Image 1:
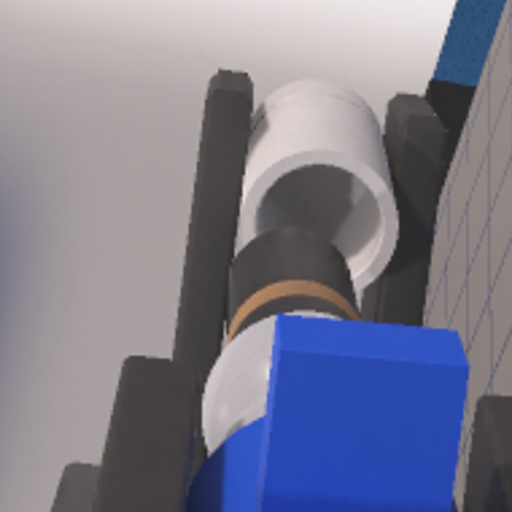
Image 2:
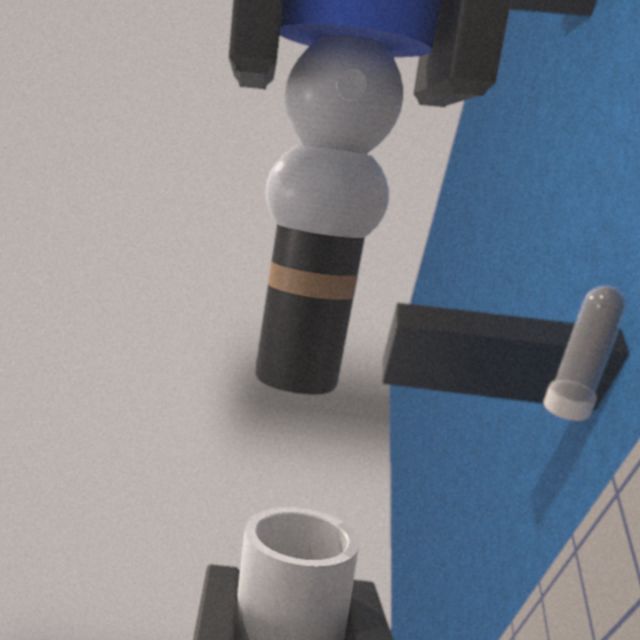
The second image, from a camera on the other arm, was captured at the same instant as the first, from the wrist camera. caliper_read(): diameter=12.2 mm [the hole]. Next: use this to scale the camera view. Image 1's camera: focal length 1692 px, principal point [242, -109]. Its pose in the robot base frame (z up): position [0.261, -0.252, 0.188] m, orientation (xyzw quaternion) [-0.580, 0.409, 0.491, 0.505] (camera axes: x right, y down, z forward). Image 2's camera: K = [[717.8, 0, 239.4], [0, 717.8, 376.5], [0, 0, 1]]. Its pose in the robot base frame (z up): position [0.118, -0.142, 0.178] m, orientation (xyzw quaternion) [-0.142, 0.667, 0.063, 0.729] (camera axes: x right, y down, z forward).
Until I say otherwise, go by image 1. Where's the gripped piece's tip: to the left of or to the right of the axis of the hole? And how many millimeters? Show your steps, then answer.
Tip at [288, 285], hole at [319, 225]
Gap along the axis ≈ 20.7 mm
Pushed straight in, it lands at [288, 203]
Its miss has a component of 30.4 px left
Scale that way ≈ 10.33 px/mm
Offset = 30.4 / 10.33 = 2.9 mm
So: Left, 2.9 mm
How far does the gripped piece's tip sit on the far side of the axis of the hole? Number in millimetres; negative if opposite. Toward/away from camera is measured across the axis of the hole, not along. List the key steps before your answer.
Image 1: tip at [288, 285], hole at [319, 225]
Image 2: tip at [295, 381], hole at [301, 534]
Let g be the gap along the axis, d the offset away from image 1's camera, and s the offset to the right in image 1
s ≈ -2.9 mm
In image 1 it looks 4.8 mm out along the axis: 0.34 g + 0.94 d + 0.02 s = 4.8
In image 2 it looks 18.9 mm out along the axis: 0.88 g - 0.46 d + 0.13 s = 18.9
Solving: g = 20.7 mm, d = -2.3 mm
So: -2.3
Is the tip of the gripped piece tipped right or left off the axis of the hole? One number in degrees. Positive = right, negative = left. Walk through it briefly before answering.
Tip at [288, 285]
30 mm back along its center line: [309, 459]
If it were straight, that would be at [290, 457]
The difference has a component of 18.7 px right
At about 14.88 px/mm, that's 18.7 / 14.88 = 1.3 mm
Its rear end leans asin(1.3 / 30) = 2° that way, so its tip points left
So: -2
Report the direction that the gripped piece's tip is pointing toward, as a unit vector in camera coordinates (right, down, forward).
[-0.02, -0.16, 0.99]
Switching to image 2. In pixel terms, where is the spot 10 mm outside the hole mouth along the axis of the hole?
[311, 466]
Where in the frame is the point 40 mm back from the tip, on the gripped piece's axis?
[352, 42]
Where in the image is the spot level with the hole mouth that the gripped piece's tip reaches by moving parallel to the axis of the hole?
[277, 525]
